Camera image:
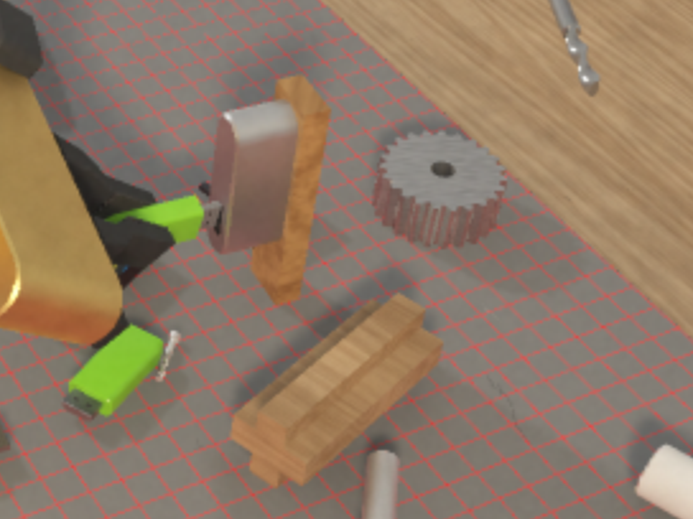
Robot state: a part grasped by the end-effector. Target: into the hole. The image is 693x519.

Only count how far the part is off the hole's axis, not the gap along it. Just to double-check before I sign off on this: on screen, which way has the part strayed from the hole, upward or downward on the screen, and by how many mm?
Upward, 2.2 mm

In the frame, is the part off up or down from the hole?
up

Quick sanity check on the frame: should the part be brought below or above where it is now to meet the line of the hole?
Below
